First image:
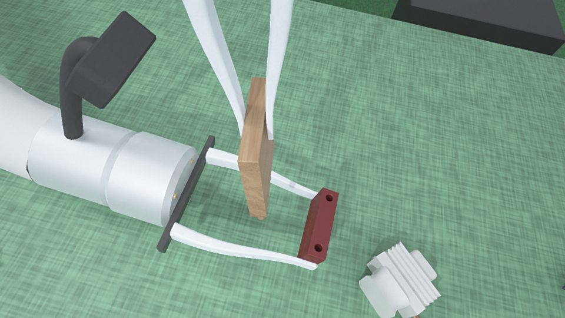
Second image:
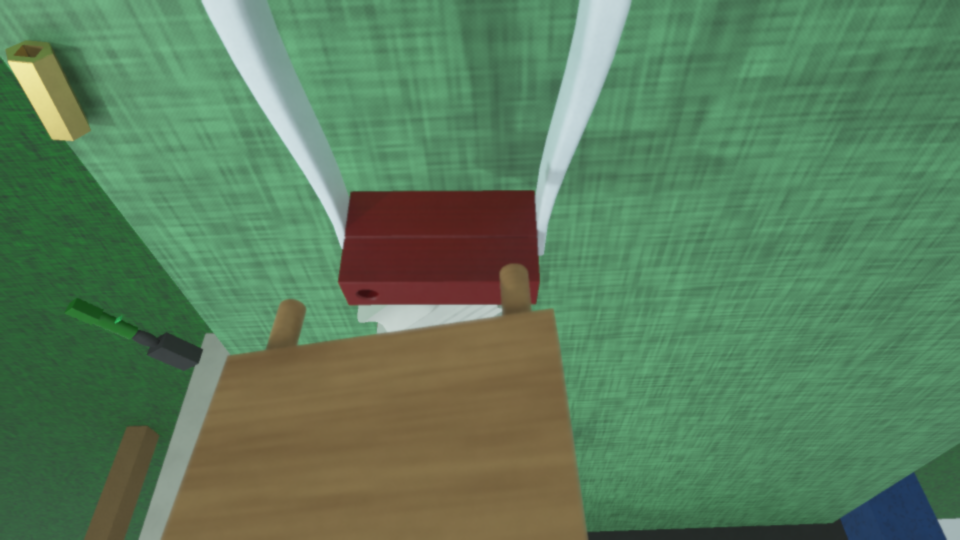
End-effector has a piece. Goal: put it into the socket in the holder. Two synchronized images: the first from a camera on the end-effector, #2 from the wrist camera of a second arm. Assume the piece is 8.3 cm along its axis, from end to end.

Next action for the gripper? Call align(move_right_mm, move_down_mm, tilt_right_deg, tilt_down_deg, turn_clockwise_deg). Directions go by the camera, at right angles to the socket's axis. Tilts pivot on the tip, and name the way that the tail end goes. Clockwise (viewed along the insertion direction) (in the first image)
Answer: align(56.6, 13.0, 15, 5, 11)
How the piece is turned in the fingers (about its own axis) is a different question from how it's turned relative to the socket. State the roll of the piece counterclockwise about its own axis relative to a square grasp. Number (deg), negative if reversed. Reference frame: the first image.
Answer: -6
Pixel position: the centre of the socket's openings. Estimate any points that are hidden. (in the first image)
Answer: [324, 221]
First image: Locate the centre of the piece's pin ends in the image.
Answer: [264, 188]
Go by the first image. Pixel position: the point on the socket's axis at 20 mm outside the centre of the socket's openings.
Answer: [333, 214]
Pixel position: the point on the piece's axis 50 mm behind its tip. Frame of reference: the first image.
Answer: [259, 150]
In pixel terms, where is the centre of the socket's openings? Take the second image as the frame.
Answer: [440, 294]
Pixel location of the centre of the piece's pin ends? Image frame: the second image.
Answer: [400, 289]
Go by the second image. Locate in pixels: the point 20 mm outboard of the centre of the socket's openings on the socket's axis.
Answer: [438, 355]
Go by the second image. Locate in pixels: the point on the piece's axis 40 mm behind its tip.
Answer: [378, 485]
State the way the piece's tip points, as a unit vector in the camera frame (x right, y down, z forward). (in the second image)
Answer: [-0.02, -0.71, 0.71]
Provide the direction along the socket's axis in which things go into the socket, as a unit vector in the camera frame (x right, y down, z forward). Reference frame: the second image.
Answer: [0.00, -0.87, 0.49]
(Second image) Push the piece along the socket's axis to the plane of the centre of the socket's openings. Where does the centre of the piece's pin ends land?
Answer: [409, 176]
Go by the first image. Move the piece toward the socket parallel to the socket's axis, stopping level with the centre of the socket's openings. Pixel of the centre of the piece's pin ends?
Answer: [257, 201]
